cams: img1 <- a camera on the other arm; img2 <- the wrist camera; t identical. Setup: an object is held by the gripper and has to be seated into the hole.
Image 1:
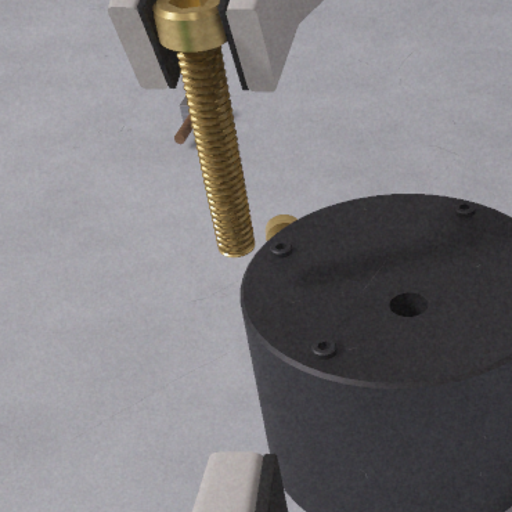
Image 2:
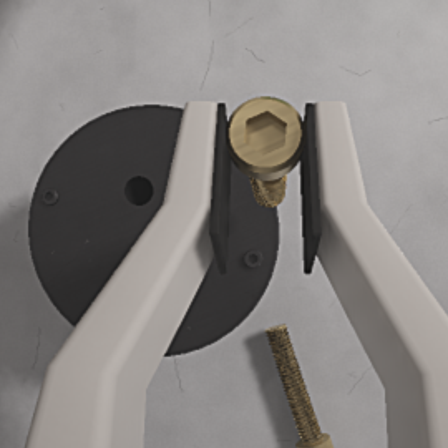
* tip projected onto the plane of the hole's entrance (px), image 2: (269, 197)
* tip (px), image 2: (269, 192)
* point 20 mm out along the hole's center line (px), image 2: (123, 182)
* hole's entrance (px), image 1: (408, 304)
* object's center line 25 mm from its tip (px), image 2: (268, 175)
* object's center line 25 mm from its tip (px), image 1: (221, 164)
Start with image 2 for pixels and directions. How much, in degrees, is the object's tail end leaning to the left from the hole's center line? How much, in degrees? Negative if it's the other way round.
+1
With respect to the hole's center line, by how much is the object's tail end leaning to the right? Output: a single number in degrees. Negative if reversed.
-1
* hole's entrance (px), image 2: (138, 190)
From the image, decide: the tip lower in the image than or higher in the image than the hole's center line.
lower
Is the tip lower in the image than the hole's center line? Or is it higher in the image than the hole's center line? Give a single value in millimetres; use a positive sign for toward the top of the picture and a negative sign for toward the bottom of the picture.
-1.3
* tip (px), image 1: (237, 247)
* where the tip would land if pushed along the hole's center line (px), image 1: (245, 294)
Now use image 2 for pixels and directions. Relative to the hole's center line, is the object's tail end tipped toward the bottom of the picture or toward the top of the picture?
up
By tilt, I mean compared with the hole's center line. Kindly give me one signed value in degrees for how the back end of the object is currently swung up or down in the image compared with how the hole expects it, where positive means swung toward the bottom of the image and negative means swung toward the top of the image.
-4°
